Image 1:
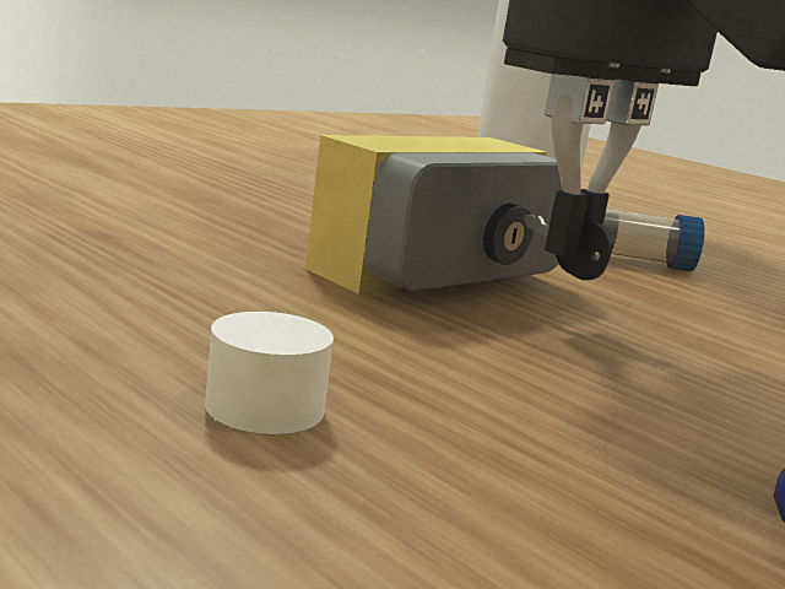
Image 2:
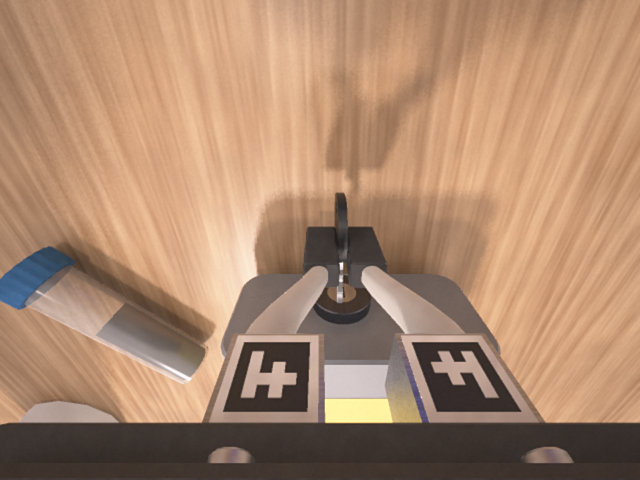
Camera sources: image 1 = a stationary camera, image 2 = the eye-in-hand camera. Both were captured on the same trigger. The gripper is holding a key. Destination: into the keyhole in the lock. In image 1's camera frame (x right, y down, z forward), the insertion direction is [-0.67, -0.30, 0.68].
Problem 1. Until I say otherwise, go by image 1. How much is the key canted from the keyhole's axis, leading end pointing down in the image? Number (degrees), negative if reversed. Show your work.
Leading end at [525, 216]
30 mm back along its center line: [580, 246]
If it were straight, that would be at [583, 235]
The difference has a component of 11.6 px down in the image
At about 2.53 px/mm, that's 11.6 / 2.53 = 4.6 mm
Its back end leans asin(4.6 / 30) = 9° that way, so its leading end points up in the image
=> -9
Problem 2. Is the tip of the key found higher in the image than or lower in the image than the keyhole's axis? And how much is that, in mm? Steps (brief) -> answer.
Leading end at [525, 216], keyhole at [514, 236]
Gap along the axis ≈ 2.9 mm
Pushed straight in, it lands at [520, 215]
Its miss has a component of 21.9 px up in the image
Scale that way ≈ 2.39 px/mm
Offset = 21.9 / 2.39 = 9.2 mm
=> 9.2 mm higher
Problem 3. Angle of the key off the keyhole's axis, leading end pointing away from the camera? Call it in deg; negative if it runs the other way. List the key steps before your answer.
If it were straight, the key would be seen about 53° from end-on
It's seen about 56° from end-on
Its back end leans 56 - 53 = 3° away from the camera, so its leading end points towards the camera
=> -3
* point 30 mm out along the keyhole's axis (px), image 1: [570, 255]
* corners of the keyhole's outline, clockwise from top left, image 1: [513, 228], [517, 228], [514, 243], [511, 244]
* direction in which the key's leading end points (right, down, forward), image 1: [-0.65, -0.45, 0.61]
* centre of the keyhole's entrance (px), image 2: [341, 292]
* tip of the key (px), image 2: [339, 301]
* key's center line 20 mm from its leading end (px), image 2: [340, 256]
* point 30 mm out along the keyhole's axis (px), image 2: [344, 231]
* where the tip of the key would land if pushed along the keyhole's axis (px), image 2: [339, 307]
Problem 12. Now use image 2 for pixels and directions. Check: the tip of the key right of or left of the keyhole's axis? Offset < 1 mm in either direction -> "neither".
neither
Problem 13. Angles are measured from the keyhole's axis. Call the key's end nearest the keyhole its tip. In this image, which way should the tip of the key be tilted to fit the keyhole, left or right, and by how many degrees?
Left, 2 degrees
